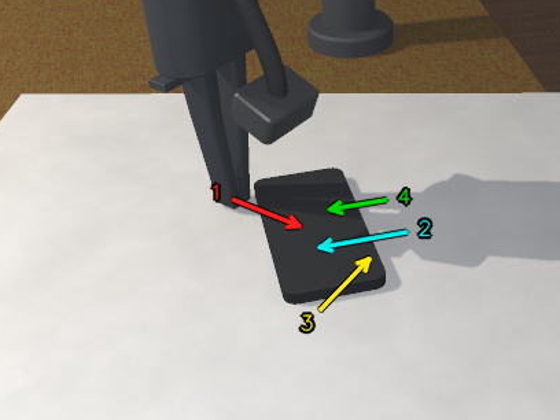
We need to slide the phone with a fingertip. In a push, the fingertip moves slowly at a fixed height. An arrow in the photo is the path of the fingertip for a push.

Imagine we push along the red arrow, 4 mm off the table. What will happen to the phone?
It slides, and turns clockwise by about 20° (seen from above).
